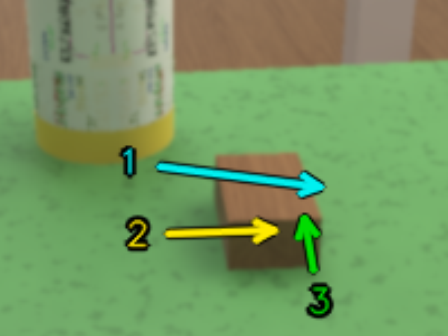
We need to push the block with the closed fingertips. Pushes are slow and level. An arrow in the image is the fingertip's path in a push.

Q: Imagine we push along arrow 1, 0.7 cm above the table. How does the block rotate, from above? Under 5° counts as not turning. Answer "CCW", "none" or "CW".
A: CW

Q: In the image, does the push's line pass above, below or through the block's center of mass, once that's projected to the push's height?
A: Above it

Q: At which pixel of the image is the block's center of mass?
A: [264, 208]

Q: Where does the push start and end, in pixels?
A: From [159, 166] to [319, 186]
